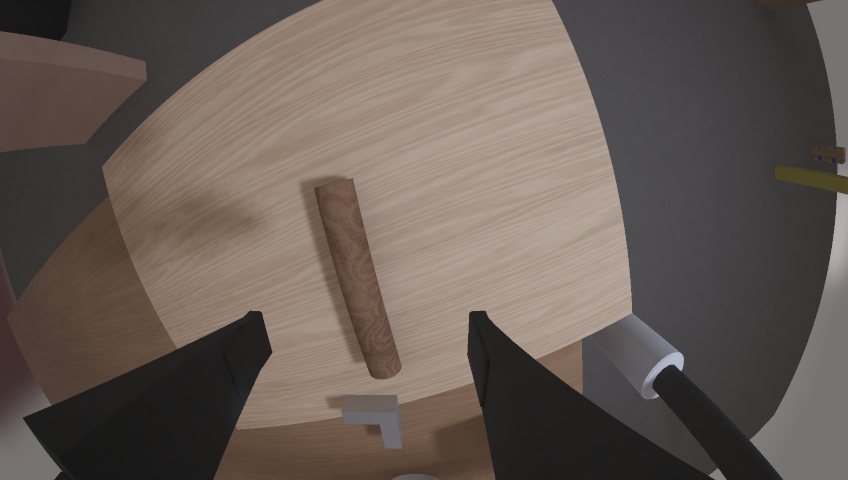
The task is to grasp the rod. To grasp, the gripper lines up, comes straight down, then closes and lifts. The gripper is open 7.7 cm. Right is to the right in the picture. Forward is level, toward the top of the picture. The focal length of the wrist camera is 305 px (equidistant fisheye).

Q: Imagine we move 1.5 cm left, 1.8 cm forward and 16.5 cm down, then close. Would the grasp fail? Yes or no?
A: Yes

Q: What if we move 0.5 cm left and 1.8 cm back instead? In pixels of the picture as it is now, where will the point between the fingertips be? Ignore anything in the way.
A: (353, 373)

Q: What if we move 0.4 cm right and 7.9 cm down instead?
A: (389, 265)

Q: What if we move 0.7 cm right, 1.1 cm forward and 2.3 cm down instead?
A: (385, 283)

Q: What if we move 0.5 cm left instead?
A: (348, 335)

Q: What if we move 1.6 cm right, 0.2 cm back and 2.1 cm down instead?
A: (406, 313)

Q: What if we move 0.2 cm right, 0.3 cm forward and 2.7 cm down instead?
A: (374, 297)

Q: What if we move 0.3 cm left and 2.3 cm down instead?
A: (362, 308)

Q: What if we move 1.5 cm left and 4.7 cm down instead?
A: (348, 286)
